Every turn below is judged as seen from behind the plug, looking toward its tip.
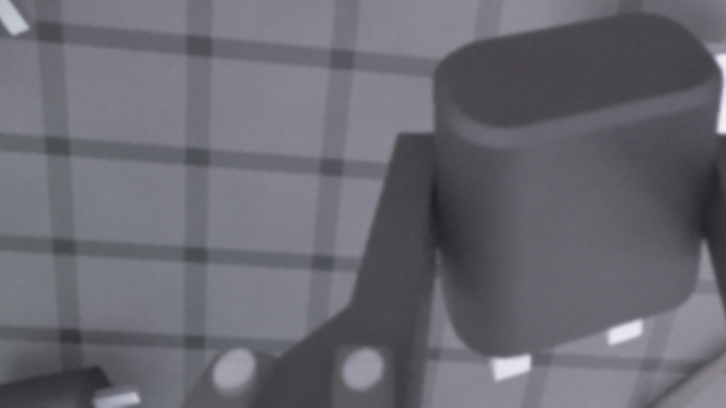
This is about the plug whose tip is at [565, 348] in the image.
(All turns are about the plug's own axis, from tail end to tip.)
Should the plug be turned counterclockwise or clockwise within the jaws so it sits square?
clockwise
